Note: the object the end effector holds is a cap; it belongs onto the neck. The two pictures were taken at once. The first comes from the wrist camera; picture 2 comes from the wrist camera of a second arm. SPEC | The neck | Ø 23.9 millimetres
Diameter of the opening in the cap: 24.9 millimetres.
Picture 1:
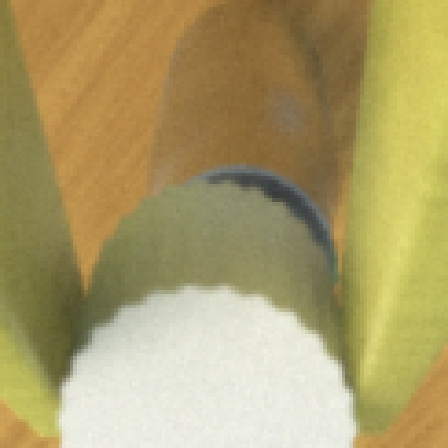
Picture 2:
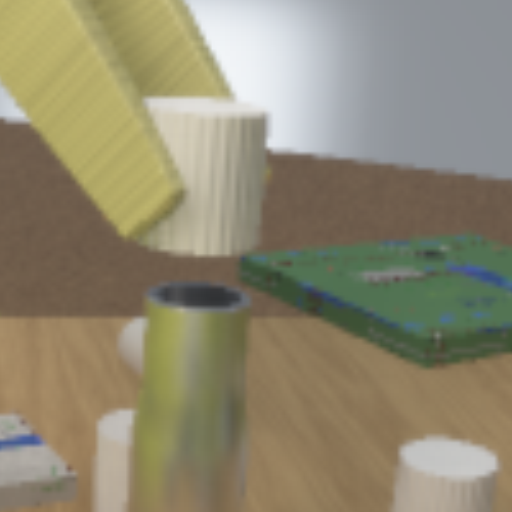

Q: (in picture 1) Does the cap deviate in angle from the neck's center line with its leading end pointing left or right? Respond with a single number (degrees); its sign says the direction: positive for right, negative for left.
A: -1
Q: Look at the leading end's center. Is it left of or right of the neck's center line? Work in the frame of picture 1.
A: left
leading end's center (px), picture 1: (213, 316)
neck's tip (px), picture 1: (240, 275)
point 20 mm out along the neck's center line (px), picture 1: (238, 341)
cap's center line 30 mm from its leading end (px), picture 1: (208, 439)
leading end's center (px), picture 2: (194, 239)
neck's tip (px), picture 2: (199, 295)
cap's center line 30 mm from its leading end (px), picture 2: (204, 106)
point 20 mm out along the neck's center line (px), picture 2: (204, 209)
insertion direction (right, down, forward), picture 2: [-0.07, 0.97, 0.25]
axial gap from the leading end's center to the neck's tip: 14 mm
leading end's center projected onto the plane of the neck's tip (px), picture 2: (190, 297)
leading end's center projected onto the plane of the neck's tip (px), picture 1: (216, 274)
